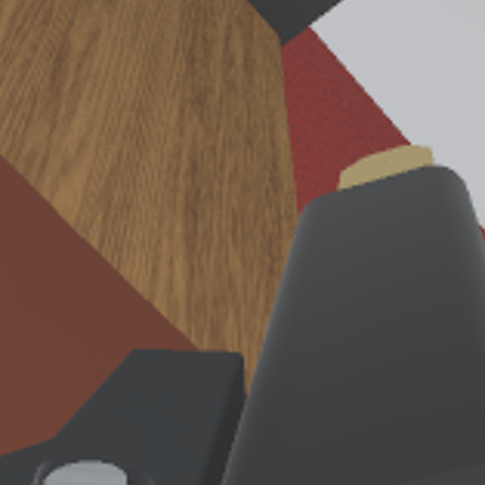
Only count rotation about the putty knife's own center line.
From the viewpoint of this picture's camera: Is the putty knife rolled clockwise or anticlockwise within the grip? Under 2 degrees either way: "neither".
Anticlockwise
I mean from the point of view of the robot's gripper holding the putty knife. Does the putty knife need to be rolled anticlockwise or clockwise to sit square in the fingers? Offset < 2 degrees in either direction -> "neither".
Clockwise
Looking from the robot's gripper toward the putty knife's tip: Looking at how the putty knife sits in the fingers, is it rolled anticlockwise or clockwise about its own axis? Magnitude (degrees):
Anticlockwise, 16 degrees
